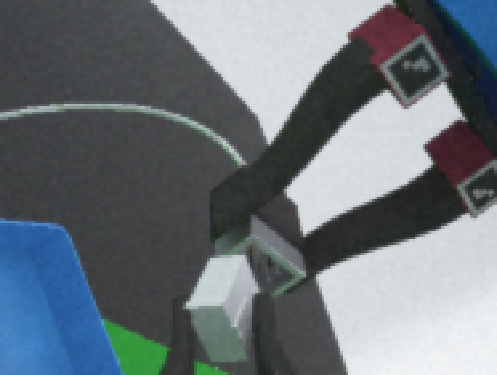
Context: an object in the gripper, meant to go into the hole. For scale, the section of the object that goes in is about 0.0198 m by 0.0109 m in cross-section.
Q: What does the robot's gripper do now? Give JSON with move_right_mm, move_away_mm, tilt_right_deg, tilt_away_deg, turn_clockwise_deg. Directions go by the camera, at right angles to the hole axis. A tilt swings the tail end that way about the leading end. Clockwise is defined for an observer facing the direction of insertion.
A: {"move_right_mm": 7.2, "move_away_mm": 4.6, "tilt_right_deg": 17, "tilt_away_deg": 4, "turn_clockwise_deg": -23}
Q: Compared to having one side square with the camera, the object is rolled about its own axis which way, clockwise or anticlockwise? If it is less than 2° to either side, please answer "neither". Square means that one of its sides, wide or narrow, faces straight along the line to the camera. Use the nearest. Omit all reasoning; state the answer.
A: anticlockwise
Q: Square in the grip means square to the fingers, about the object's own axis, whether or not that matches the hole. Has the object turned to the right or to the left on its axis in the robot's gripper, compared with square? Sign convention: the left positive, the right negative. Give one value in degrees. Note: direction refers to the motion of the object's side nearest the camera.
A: 19
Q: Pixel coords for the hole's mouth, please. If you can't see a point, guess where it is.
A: (261, 270)
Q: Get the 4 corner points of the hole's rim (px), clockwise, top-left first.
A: (225, 263), (253, 243), (296, 276), (269, 294)
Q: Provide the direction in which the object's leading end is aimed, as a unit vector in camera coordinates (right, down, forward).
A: [0.34, -0.55, 0.76]
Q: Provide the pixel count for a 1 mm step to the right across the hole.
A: 3.2
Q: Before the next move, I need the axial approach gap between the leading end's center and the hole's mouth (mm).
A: 9 mm
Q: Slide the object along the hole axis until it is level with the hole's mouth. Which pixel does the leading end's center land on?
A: (237, 261)
